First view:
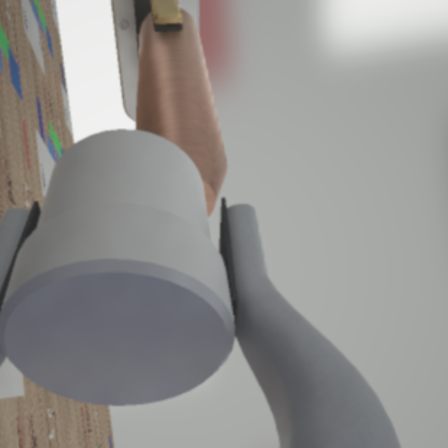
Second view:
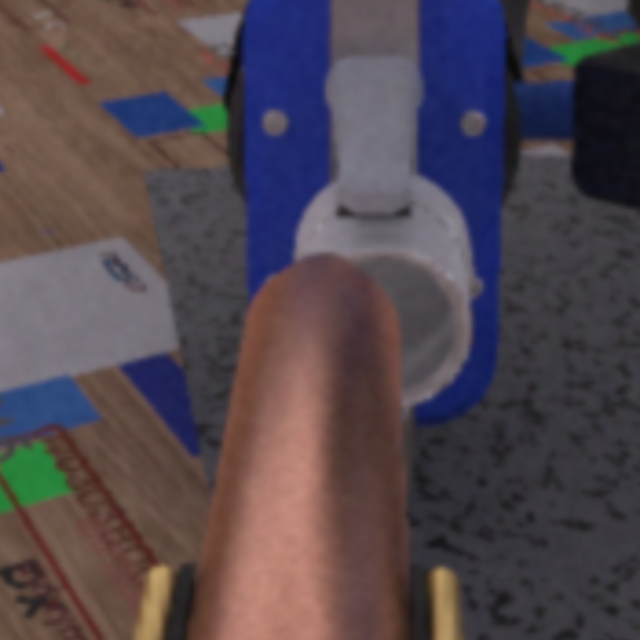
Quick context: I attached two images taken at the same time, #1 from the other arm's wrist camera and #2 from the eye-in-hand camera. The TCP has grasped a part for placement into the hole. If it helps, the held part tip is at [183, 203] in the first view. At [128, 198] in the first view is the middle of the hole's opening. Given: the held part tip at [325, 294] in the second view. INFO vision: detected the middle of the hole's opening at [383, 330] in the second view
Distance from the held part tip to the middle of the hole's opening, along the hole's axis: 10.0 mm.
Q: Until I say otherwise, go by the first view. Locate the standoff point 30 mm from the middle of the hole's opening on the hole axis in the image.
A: [132, 122]
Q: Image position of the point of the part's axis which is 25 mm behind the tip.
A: [178, 144]
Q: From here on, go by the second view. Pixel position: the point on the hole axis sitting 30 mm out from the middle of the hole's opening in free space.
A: [385, 423]
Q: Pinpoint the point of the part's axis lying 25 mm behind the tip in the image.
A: [319, 370]
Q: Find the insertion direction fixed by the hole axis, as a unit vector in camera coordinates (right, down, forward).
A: [0.02, -0.27, 0.96]
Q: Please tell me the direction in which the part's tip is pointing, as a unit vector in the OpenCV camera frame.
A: [0.02, -0.27, 0.96]
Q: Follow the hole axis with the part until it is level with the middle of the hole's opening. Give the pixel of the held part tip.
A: [327, 268]
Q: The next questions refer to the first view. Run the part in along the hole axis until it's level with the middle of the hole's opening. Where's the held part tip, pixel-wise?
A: [185, 232]
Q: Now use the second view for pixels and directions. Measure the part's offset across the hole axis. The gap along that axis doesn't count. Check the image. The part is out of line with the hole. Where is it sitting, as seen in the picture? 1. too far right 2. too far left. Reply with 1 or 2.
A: 2
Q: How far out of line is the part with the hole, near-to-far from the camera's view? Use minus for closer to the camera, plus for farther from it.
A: -10.5 mm
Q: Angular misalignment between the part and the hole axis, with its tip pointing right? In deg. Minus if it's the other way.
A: 0
